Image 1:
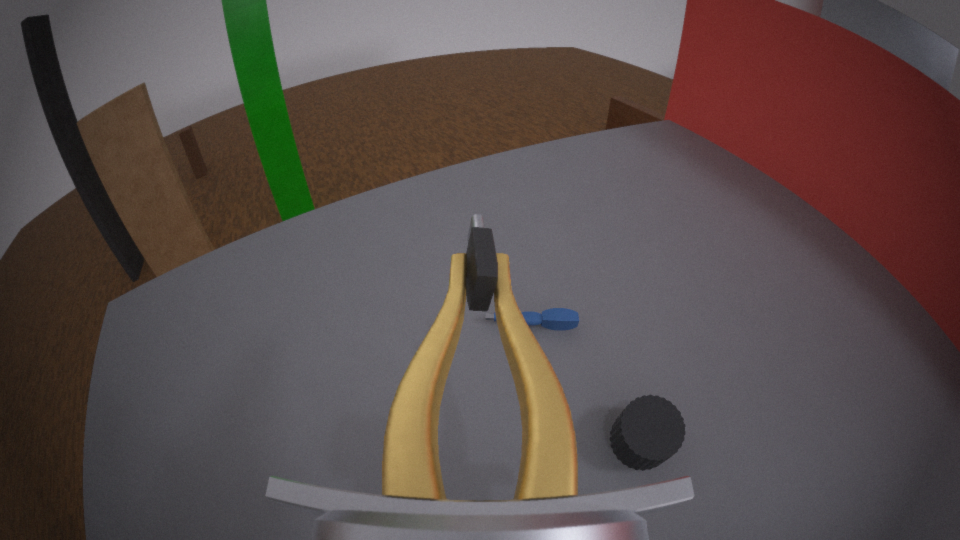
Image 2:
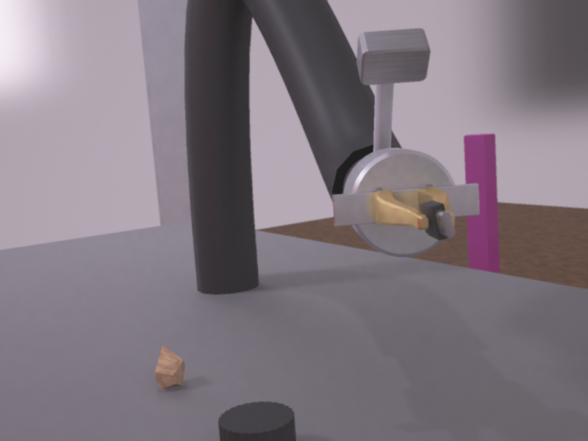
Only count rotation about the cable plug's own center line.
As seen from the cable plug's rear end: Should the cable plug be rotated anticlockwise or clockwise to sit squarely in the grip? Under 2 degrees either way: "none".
Anticlockwise
